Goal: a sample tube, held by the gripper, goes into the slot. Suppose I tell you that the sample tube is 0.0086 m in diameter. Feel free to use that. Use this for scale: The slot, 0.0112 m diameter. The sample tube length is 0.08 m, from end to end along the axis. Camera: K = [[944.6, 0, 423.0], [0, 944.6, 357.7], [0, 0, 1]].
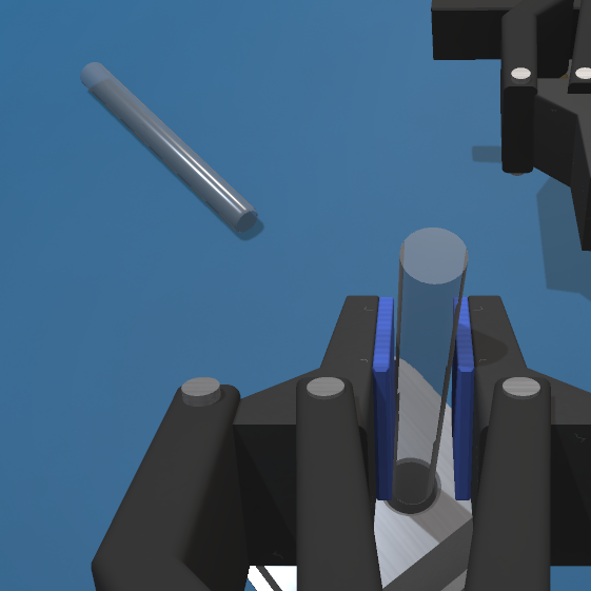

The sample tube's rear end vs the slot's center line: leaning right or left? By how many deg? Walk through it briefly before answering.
Bottom at (411, 485)
50 mm back along its center line: (423, 369)
If it were straight, that would be at (408, 371)
The difference has a component of 14.9 px right
At about 6.52 px/mm, that's 14.9 / 6.52 = 2.3 mm
Its rear end leans asin(2.3 / 50) = 3° that way, so its bottom points left
So: 3° right

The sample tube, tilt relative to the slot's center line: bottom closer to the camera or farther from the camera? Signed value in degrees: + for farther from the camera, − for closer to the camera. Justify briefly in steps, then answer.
Bottom at (411, 485)
50 mm back along its center line: (423, 369)
If it were straight, that would be at (408, 371)
The difference has a component of 2.2 px farther from the camera
At about 5.8 px/mm, that's 2.2 / 5.8 = 0.4 mm
Its rear end leans asin(0.4 / 50) = 0° that way
So: 0

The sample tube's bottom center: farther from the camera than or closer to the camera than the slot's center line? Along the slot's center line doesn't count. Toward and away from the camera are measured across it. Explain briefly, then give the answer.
Bottom at (411, 485), slot at (410, 486)
Gap along the axis ≈ 2.9 mm
Pushed straight in, it lands at (411, 490)
Its miss has a component of 4.3 px closer to the camera
Scale that way ≈ 4.67 px/mm
Offset = 4.3 / 4.67 = 0.9 mm
So: Closer
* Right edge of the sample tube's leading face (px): (431, 485)
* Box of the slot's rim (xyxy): [382, 460, 437, 512]
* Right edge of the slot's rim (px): (437, 485)
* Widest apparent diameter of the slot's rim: 55 px
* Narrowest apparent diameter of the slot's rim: 52 px
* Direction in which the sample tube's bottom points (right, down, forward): [-0.05, 0.48, 0.88]
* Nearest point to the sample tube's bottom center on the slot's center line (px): (410, 481)
